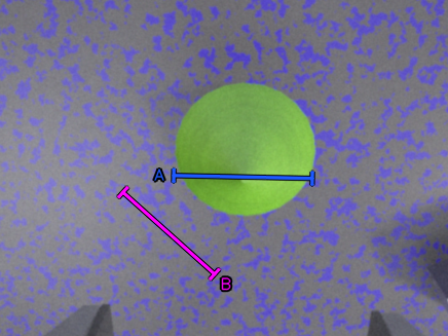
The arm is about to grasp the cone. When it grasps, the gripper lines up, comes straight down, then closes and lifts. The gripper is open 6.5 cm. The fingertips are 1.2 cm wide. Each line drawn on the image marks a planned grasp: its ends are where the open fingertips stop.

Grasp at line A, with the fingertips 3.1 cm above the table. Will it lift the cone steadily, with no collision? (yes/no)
no
